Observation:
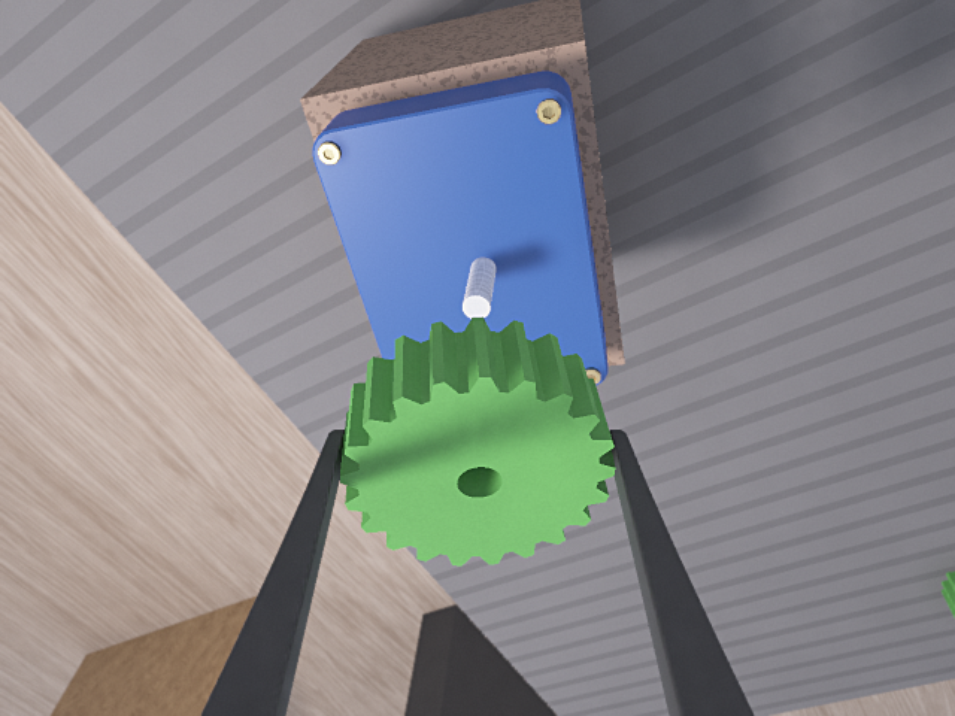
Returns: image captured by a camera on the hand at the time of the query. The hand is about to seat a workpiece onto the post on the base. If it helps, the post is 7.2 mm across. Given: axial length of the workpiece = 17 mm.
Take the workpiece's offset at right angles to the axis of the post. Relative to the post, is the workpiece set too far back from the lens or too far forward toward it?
Too far forward toward the lens, 2.5 mm.
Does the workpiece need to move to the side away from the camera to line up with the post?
Yes
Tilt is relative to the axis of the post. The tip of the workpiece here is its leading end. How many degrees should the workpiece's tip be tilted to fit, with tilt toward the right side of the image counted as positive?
10°
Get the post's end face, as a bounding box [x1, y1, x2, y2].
[462, 295, 490, 319]
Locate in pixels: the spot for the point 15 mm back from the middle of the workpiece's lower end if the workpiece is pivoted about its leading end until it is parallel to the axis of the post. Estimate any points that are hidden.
[465, 470]
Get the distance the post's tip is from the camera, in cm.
18.9 cm
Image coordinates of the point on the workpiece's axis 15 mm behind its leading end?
[478, 473]
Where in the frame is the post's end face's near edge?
[478, 295]
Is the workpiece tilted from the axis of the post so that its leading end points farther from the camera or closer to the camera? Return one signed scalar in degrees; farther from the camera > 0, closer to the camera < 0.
-2
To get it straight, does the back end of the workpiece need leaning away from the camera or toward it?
Toward the camera
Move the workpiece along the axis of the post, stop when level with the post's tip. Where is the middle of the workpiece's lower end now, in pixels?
[491, 301]
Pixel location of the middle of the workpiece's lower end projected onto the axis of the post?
[454, 425]
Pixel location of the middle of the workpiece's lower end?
[473, 419]
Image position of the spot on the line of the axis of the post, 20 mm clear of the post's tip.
[468, 351]
